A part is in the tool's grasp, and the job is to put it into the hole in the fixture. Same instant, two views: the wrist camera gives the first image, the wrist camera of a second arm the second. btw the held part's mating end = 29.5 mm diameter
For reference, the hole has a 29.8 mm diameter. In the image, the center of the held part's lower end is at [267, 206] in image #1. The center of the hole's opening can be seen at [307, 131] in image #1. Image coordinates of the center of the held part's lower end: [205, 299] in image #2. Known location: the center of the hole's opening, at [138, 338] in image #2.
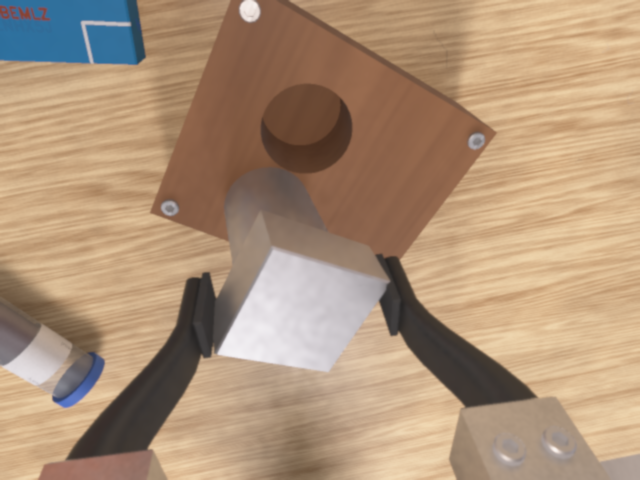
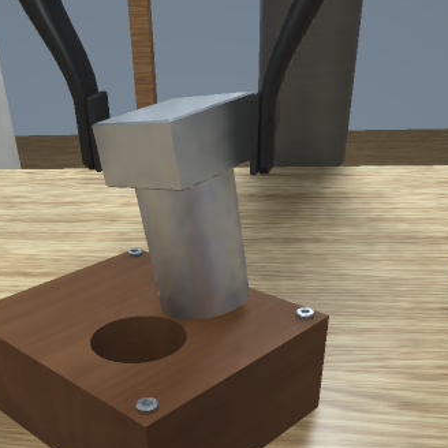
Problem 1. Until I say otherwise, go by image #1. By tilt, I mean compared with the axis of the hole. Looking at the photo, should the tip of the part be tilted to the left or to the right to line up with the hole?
To the right.
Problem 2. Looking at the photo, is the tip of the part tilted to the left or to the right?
To the left.
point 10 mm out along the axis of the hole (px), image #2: [135, 308]
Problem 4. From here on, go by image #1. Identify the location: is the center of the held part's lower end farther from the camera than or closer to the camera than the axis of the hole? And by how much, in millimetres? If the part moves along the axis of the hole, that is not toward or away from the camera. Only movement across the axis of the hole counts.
24.6 mm farther
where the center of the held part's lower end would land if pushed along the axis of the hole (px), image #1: [267, 203]
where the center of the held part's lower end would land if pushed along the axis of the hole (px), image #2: [205, 305]
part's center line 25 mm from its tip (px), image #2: [191, 223]
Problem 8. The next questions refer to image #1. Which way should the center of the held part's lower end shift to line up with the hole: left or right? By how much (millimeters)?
16.0 mm right
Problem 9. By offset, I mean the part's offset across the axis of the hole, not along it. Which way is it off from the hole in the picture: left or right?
Left
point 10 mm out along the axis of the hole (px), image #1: [309, 142]
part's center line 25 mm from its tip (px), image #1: [280, 246]
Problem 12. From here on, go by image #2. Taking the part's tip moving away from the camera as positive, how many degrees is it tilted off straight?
-3°
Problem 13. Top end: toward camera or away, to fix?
toward
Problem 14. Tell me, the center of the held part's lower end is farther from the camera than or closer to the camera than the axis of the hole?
farther
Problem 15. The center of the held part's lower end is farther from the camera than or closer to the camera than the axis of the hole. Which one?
farther
